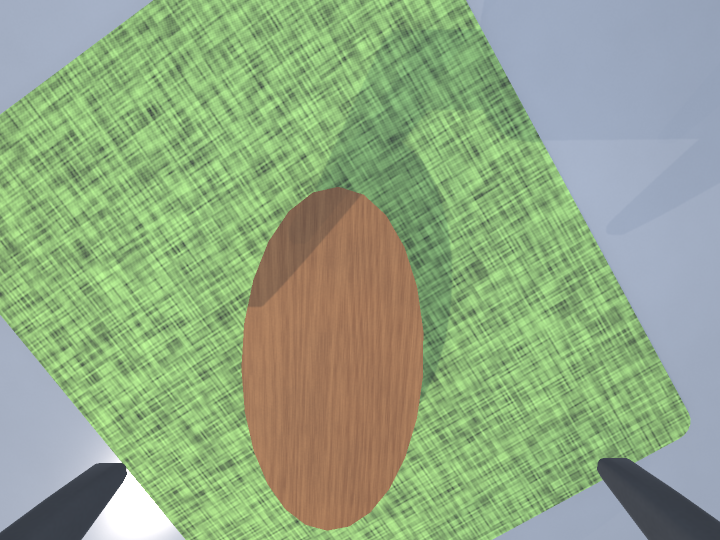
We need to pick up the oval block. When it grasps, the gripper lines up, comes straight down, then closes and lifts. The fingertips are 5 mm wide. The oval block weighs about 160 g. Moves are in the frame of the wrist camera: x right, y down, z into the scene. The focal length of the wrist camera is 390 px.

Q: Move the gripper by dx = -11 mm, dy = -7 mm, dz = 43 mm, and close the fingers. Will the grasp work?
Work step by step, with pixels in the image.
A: Open fingertips: (170, 383) and (487, 380)
Their height above the table: 50 mm
Way in: clear.
Between the pads: nothing. They close 10 mm short of it.
Answer: No
